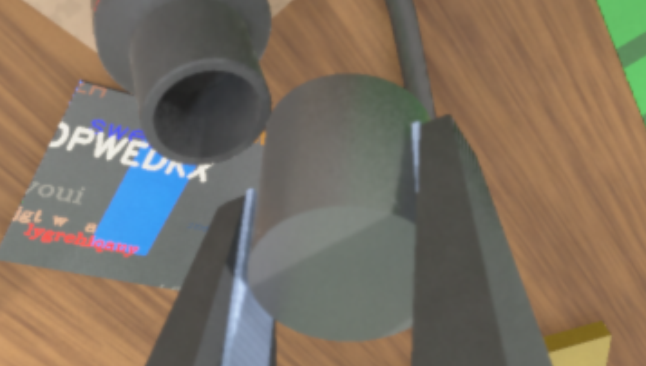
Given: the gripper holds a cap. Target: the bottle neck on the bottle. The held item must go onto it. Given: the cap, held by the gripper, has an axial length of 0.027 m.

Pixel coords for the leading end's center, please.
x=349, y=138
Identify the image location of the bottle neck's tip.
x=207, y=115
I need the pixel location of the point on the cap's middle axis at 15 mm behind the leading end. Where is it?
x=348, y=211
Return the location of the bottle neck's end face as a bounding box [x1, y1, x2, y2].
[143, 62, 269, 165]
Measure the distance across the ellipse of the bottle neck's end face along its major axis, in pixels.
128 px
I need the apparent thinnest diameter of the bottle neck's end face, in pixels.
99 px
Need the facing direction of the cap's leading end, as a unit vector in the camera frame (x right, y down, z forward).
[0.02, -0.53, 0.85]
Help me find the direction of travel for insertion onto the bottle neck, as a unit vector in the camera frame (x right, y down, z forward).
[-0.28, -0.48, 0.83]
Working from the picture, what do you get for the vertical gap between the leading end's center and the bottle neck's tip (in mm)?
6 mm
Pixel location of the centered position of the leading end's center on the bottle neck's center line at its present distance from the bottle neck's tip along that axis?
x=213, y=138
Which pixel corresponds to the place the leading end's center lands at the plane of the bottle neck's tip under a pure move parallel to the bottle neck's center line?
x=339, y=117
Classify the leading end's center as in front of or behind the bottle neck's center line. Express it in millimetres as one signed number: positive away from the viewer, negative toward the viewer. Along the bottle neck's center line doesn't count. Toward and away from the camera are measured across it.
10
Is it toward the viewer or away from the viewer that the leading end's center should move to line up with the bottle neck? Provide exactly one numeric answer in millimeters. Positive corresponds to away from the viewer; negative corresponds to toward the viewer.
-10
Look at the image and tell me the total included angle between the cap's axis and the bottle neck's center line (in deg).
17°
